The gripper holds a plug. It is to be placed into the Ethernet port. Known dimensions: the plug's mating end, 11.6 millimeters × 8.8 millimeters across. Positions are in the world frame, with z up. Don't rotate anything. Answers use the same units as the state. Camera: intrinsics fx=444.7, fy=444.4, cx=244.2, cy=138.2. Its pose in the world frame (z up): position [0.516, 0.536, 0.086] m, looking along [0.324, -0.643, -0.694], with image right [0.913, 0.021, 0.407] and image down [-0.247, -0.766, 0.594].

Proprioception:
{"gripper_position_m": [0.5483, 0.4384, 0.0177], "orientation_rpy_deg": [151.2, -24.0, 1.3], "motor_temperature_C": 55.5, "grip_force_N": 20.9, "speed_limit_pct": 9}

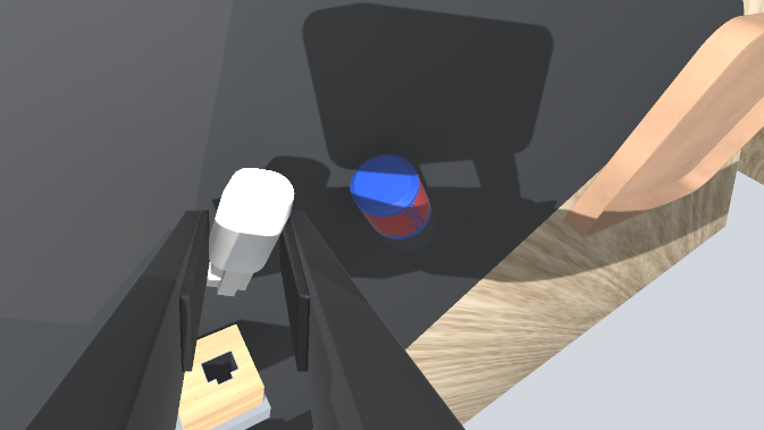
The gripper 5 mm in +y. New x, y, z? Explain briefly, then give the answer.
Now at [0.5483, 0.4384, 0.0177]
Move by [0.0000, 0.0050, 0.0000]
x: 0.5483 + 0.0000 = 0.5483
y: 0.4384 + 0.0050 = 0.4434
z: 0.0177 + 0.0000 = 0.0177
Answer: [0.5483, 0.4434, 0.0177]
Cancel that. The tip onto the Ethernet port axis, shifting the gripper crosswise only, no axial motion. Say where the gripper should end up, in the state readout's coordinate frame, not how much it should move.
[0.5454, 0.4384, 0.0175]
